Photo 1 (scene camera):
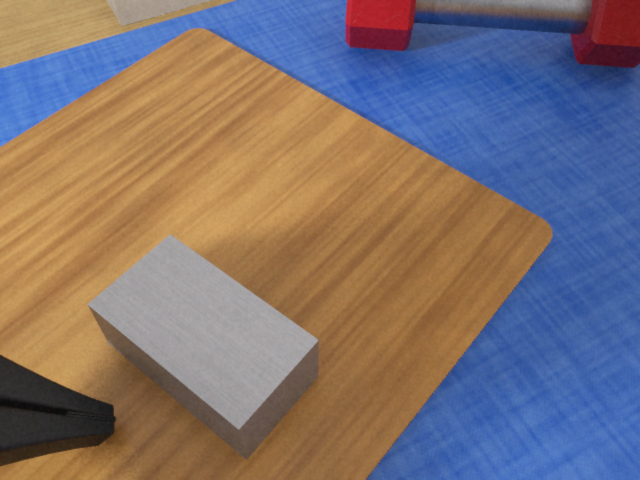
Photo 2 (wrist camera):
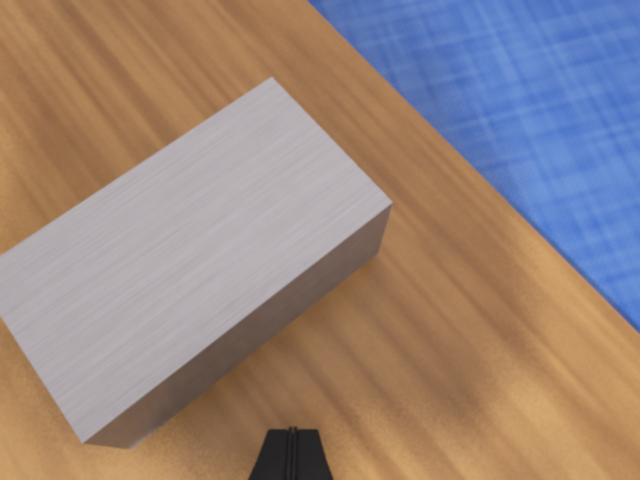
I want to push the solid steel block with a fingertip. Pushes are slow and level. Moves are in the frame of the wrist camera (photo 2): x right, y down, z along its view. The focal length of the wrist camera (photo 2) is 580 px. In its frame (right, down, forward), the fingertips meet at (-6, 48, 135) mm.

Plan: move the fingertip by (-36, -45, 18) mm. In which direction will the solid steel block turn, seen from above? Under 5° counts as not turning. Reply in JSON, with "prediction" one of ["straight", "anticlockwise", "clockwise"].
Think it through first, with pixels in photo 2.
The push goes from (293, 446) to (161, 252).
In photo 2, it goes mostly up.
The center of mass is at (202, 261). Projected to the push's height, it's at (209, 275).
The push's line passes left of the center of mass.
Pushing up, left of the center of mass, turns it clockwise.
Answer: {"prediction": "clockwise"}
